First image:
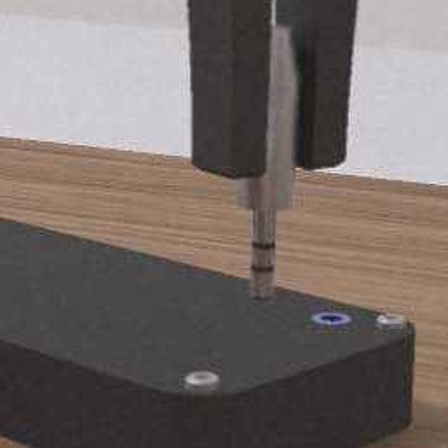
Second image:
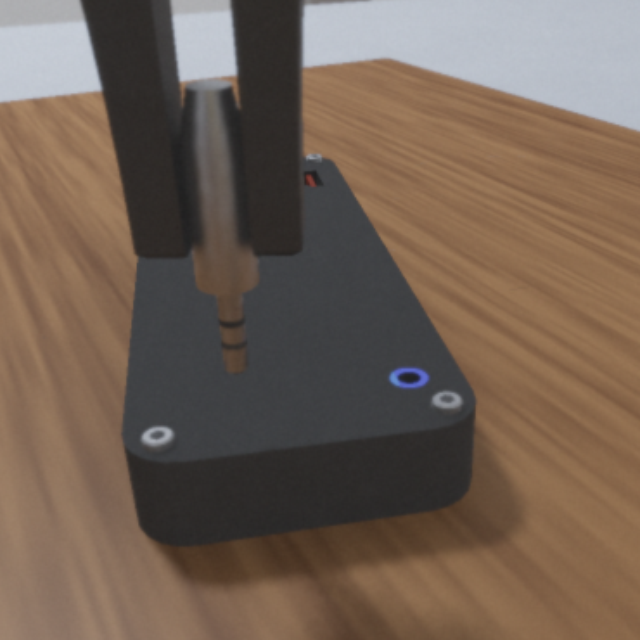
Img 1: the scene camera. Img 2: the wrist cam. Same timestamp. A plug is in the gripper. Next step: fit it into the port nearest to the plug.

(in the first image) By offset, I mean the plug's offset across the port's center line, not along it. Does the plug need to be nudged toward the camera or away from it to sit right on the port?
Away from it
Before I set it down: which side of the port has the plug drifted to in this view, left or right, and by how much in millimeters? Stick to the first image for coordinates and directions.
Left, 11.0 millimeters
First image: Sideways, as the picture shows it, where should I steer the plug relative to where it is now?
Further right
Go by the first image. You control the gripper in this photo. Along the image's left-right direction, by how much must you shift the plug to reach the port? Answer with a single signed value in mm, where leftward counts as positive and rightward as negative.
-11.0 mm
